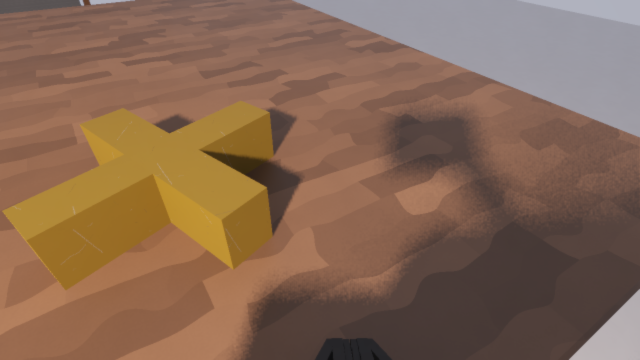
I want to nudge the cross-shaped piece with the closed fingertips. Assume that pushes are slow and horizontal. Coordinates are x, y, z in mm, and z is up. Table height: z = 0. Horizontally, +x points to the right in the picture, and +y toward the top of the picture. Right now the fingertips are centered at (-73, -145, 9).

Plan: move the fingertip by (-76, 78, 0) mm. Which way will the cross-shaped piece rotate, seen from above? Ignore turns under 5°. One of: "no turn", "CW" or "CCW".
no turn

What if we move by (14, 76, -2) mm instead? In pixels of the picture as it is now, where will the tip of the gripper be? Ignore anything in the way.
(366, 197)
